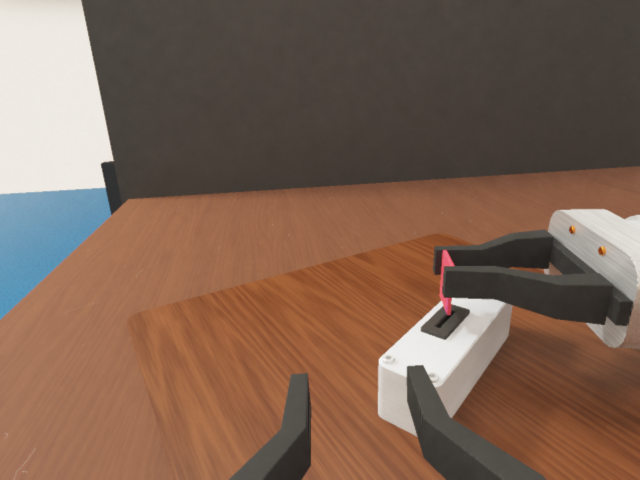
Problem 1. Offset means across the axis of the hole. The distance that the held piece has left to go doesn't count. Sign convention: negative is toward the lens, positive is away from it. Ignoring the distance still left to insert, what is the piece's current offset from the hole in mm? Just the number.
3.1
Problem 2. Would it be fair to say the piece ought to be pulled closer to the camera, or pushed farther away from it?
pulled
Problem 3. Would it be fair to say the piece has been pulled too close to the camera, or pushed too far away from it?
pushed
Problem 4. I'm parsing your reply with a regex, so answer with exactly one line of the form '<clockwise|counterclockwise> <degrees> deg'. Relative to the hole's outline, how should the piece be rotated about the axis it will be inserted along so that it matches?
clockwise 35 deg
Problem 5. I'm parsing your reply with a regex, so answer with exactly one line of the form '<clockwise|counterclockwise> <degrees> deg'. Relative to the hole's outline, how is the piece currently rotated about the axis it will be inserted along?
counterclockwise 35 deg
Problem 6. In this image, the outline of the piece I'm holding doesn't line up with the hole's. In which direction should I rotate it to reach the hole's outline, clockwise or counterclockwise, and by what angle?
Clockwise, 35°.
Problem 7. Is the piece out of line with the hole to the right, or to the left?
left
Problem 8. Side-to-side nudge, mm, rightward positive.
1.3 mm
